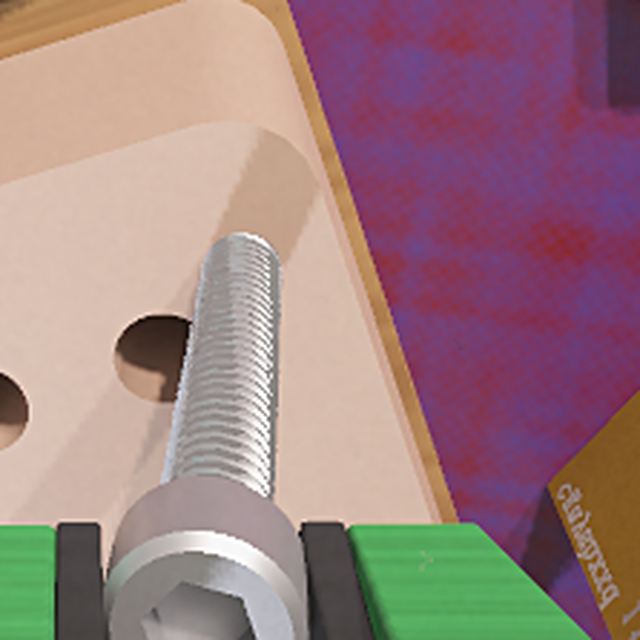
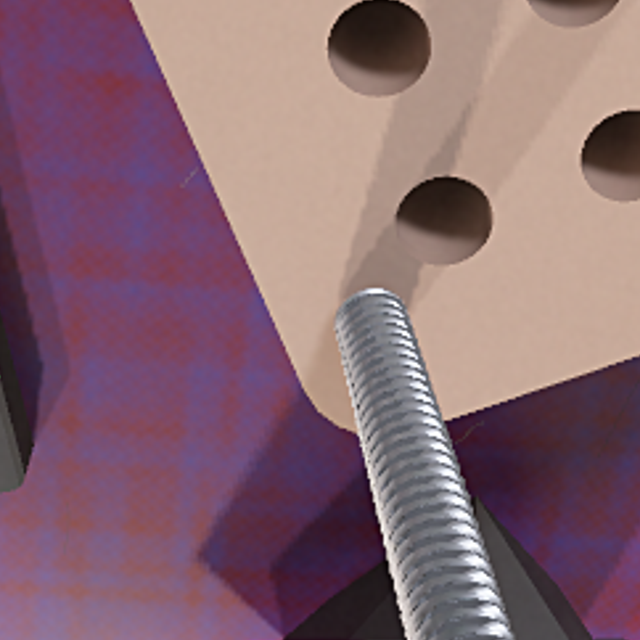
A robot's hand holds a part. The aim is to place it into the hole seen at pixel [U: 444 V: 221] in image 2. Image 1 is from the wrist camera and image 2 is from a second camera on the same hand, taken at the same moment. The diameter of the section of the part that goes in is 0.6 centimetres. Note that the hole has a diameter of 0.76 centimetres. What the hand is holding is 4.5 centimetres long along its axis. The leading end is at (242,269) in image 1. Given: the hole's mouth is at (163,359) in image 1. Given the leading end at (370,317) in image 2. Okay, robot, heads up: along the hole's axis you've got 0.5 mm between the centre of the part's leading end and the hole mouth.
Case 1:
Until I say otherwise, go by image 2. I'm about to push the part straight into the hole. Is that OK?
Not yet. Swing the part's rear end 4 deg left and 6 deg closer to the camera, pivoting on its leading end. Shift the part 7 mm right and 7 mm closer to the camera. Then push it straight in.
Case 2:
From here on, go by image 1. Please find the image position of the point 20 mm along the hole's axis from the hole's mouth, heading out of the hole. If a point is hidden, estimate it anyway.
(161,520)
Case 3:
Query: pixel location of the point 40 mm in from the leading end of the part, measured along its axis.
(207,576)
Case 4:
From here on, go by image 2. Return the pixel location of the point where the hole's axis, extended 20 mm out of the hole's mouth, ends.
(481,358)
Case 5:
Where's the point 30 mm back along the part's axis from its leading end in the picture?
(450,605)
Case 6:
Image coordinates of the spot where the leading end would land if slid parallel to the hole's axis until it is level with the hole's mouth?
(370,314)
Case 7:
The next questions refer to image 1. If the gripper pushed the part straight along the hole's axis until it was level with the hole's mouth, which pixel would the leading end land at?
(242,266)
